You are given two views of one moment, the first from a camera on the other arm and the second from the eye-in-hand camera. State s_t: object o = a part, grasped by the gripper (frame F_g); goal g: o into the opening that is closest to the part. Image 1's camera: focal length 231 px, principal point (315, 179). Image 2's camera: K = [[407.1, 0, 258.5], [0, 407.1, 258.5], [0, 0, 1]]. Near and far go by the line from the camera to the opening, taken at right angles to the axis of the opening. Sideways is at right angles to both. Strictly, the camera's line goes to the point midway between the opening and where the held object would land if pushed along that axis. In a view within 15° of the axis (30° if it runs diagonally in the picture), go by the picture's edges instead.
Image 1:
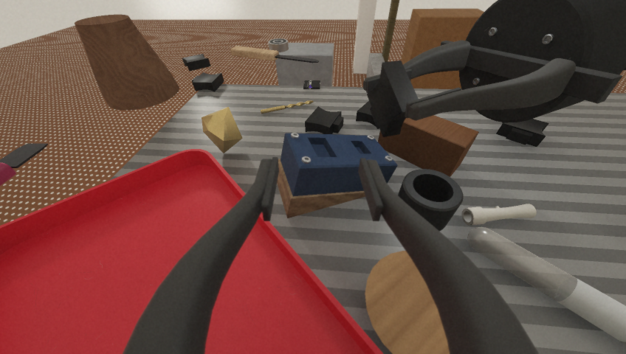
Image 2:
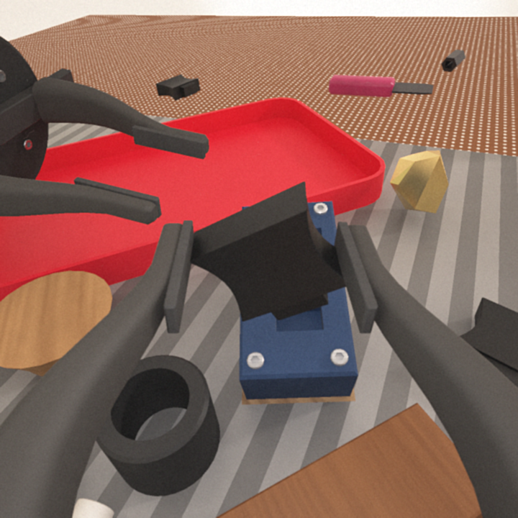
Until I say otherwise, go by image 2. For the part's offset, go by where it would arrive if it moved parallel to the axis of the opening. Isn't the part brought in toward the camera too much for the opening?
Yes

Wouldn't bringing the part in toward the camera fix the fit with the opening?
No

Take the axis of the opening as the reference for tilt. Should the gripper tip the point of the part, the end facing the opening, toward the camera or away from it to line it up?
Away from it

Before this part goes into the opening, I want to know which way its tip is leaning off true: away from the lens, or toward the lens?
Toward the lens

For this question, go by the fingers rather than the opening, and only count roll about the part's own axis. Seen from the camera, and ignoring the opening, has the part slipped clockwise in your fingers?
Yes

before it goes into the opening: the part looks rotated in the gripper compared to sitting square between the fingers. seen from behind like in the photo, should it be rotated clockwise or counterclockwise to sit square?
counterclockwise

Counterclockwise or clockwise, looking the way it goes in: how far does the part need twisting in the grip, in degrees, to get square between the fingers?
counterclockwise, 5 degrees

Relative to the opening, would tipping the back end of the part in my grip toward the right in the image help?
Yes

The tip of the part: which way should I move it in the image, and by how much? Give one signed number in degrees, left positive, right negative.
27°

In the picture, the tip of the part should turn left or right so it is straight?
left

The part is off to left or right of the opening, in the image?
Right

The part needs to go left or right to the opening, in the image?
Left
